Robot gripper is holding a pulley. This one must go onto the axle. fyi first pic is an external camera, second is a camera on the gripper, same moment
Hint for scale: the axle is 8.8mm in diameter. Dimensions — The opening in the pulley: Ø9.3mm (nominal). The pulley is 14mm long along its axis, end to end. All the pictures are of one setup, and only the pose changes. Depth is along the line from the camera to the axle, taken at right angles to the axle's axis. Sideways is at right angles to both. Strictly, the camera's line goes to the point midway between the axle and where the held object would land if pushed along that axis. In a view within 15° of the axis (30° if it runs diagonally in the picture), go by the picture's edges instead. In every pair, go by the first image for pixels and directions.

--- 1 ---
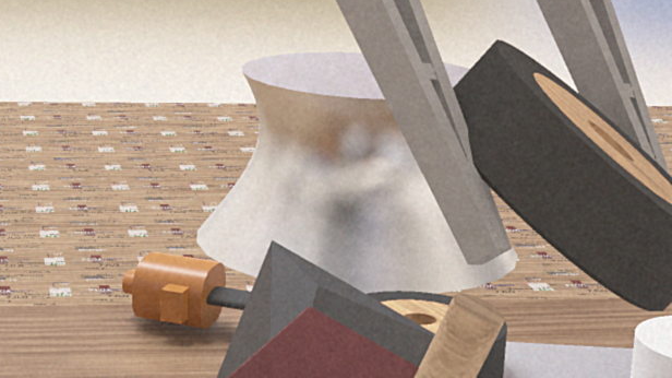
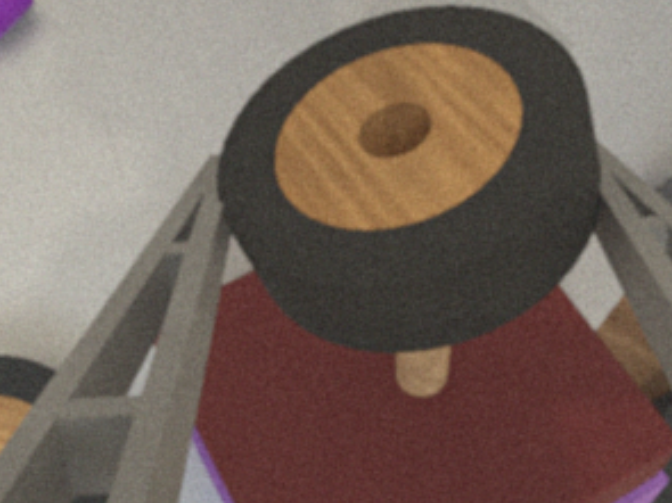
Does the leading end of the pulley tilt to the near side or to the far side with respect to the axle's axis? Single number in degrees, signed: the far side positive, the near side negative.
-7
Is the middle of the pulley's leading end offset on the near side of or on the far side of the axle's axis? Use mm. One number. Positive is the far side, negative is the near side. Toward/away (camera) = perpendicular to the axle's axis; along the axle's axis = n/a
-0.6

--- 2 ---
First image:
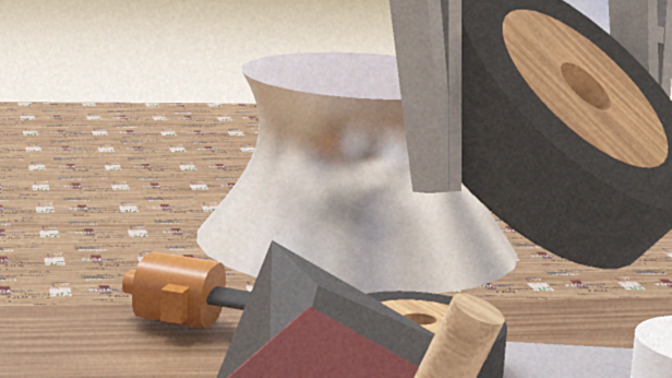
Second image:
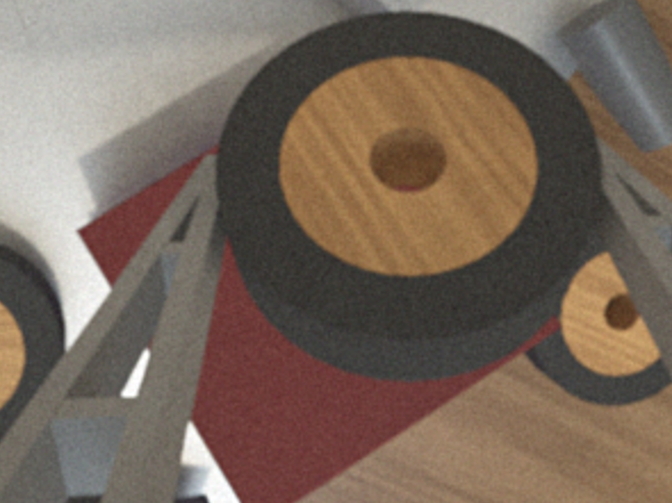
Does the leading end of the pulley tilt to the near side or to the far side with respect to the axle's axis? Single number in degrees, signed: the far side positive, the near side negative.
10
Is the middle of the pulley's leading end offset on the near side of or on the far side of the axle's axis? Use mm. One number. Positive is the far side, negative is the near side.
-7.5

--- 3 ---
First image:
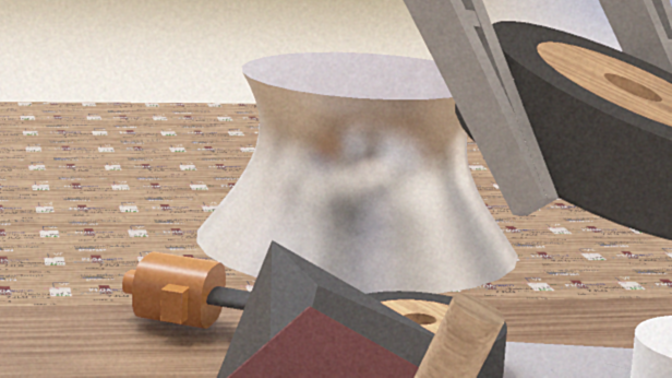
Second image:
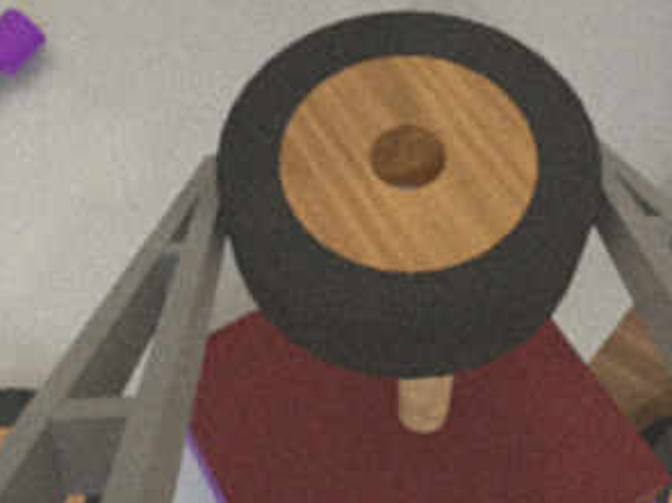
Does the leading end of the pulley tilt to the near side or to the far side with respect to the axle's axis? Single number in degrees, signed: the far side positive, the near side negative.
0

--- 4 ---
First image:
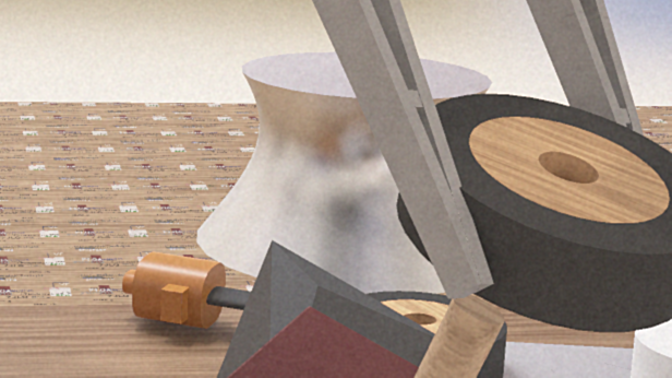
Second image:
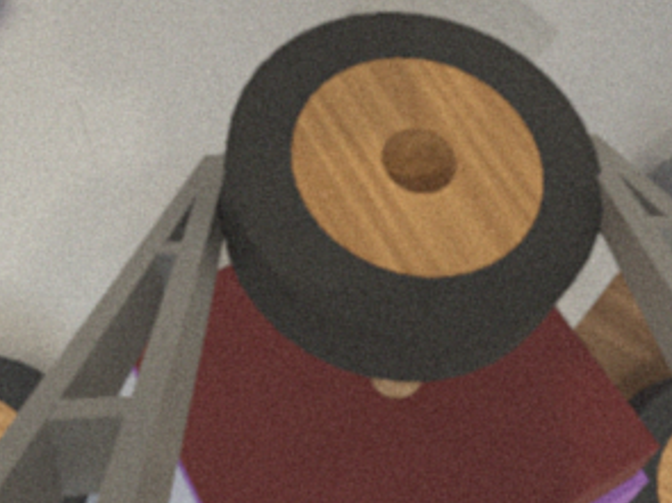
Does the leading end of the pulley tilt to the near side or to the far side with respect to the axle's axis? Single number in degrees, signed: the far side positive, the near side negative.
9
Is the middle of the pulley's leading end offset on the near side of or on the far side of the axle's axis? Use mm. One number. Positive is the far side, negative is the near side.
-2.5

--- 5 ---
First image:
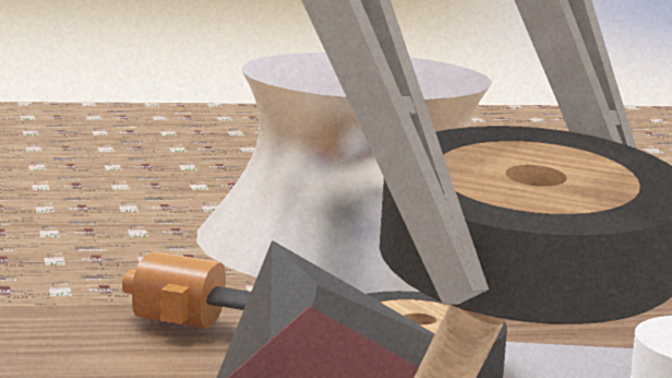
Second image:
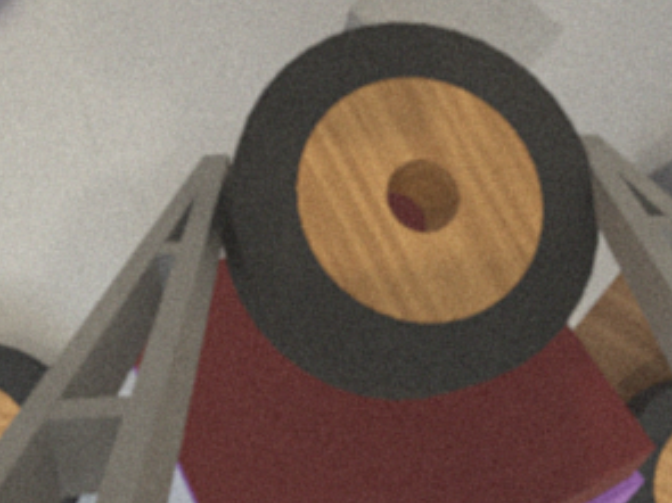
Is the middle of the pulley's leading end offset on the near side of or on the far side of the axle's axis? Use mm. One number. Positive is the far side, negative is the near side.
-2.3
